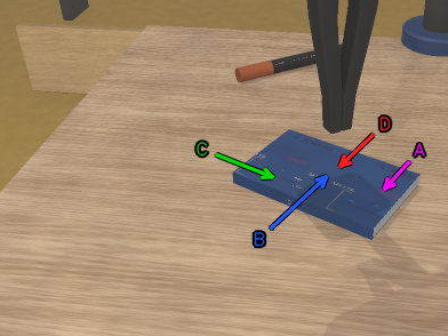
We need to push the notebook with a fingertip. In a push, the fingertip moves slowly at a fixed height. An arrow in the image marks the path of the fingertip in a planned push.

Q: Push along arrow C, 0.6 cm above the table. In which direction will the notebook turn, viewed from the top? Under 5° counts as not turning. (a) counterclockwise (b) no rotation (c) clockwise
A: a
